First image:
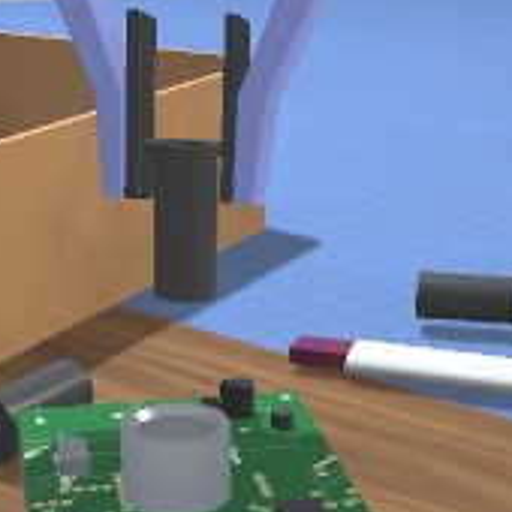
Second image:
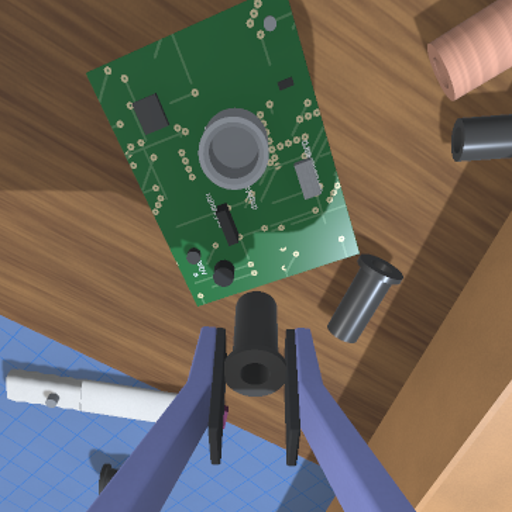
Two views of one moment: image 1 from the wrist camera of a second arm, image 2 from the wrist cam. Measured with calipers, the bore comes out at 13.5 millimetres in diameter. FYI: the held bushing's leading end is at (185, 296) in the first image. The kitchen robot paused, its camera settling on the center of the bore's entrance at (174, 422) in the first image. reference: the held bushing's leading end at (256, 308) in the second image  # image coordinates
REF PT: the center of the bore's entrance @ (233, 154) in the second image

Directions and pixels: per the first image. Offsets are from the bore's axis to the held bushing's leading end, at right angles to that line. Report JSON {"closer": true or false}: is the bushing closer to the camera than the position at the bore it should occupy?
{"closer": false}
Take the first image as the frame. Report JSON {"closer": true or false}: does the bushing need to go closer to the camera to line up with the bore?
{"closer": true}
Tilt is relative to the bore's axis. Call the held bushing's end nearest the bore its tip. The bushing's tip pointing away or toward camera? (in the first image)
toward
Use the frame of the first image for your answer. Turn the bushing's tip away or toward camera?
away
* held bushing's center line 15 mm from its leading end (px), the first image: (185, 217)
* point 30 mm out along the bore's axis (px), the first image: (170, 249)
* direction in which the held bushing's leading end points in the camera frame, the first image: [-0.04, 0.93, 0.36]
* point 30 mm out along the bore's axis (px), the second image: (227, 186)
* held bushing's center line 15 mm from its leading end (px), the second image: (255, 340)
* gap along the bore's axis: 9 mm
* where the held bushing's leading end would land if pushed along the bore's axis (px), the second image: (256, 294)
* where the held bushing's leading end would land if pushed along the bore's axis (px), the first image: (186, 340)
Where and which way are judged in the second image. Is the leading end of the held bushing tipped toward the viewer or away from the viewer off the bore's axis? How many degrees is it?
8° toward
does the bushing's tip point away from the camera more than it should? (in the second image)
no
